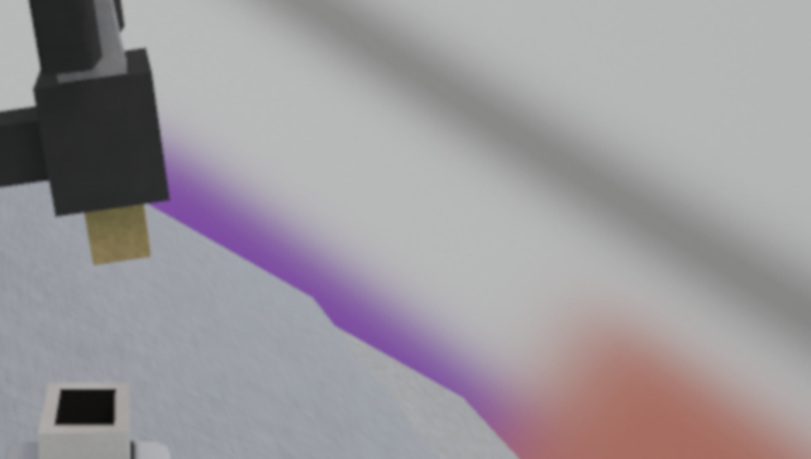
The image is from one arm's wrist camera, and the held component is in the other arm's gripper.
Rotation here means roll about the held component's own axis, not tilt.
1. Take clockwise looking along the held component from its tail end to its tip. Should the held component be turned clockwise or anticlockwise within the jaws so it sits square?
clockwise
